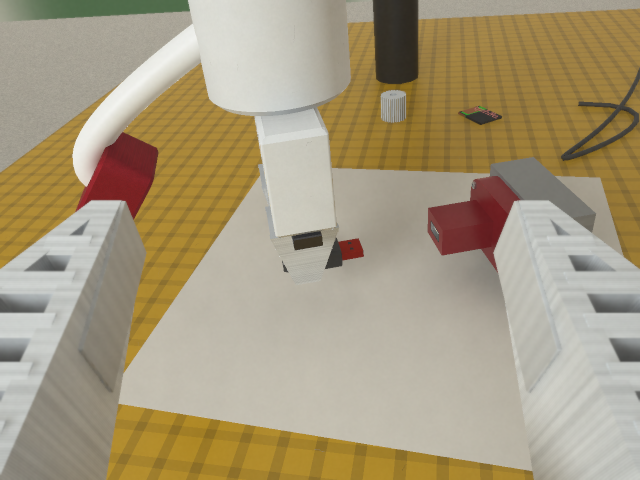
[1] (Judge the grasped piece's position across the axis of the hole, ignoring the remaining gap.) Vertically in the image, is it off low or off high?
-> Low

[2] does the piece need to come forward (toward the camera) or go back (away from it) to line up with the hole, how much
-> back, 3 mm
